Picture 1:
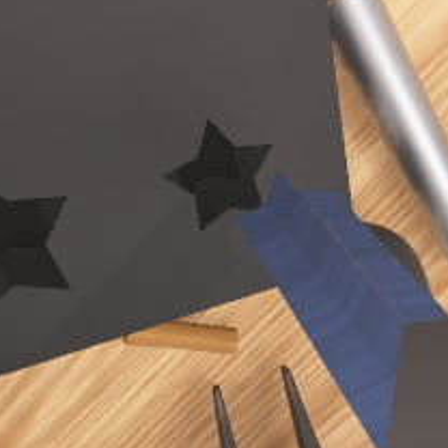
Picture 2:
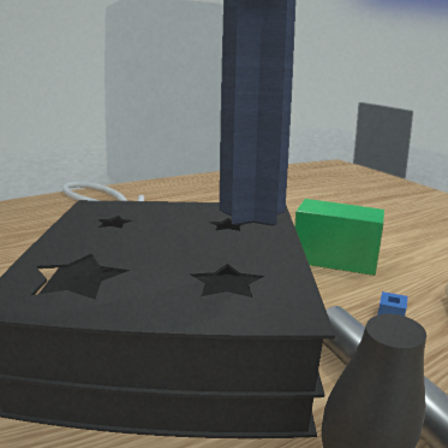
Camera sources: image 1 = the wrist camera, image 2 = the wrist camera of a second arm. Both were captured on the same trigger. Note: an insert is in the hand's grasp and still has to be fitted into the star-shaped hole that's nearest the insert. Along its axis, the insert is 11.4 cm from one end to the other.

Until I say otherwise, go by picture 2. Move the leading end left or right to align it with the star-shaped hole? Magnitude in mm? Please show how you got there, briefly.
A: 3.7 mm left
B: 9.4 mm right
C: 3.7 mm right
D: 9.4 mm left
Leading end at [252, 217], star-shaped hole at [227, 280]
Gap along the axis ≈ 29.2 mm
Pushed straight in, it lands at [249, 284]
Its miss has a component of 22.7 px right
Scale that way ≈ 2.41 px/mm
Offset = 22.7 / 2.41 = 9.4 mm
So: D
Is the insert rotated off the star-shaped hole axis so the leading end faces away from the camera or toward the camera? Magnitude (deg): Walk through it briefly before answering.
If it were straight, the insert would be seen about 71° from end-on
It's seen about 70° from end-on
Its tail end leans 71 - 70 = 1° toward the camera, so its leading end points away from the camera
So: away, 1°
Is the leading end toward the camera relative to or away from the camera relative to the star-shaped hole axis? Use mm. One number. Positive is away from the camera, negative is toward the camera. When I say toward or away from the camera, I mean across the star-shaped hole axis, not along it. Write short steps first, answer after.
Picture 2: leading end at [252, 217], star-shaped hole at [227, 280]
Picture 1: leading end at [285, 217], star-shaped hole at [222, 177]
Let g be the gap along the axis, d the offset away from picture 2's camera, and s the offset to the right in picture 2
s ≈ 9.4 mm
In picture 2 it looks 24.7 mm out along the axis: 0.89 g + 0.46 d - 0.01 s = 24.7
In picture 1 it looks 17.1 mm out along the axis: 0.4 g - 0.85 d + 0.34 s = 17.1
Solving: g = 29.2 mm, d = -2.6 mm
So: -2.6
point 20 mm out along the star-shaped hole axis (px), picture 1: [240, 204]
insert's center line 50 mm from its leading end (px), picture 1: [357, 313]
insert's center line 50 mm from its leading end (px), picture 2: [257, 85]
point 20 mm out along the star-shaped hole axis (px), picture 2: [228, 236]
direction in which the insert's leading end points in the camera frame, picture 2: [-0.03, 0.93, 0.37]
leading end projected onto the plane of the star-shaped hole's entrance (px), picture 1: [255, 178]
